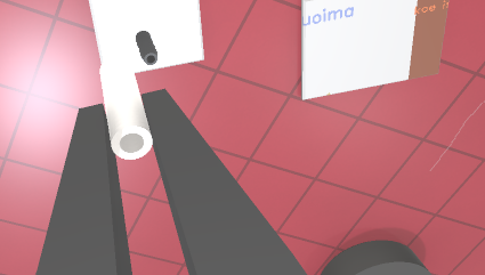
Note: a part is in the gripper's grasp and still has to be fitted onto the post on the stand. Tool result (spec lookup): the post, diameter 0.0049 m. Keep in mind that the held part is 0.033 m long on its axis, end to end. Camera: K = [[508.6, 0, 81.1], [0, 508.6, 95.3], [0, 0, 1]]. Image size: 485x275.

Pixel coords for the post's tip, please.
[150, 59]
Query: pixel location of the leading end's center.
[116, 69]
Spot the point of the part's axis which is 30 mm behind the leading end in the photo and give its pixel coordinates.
[130, 135]
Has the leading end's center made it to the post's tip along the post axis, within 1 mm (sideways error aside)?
no
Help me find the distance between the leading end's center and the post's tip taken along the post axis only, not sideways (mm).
6 mm
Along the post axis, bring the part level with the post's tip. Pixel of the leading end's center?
[114, 60]
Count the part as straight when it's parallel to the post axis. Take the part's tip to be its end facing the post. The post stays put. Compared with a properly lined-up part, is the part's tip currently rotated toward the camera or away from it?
The tip is rotated 3° toward the camera.
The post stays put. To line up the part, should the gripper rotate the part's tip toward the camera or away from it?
Rotate the tip 3° away from the camera.
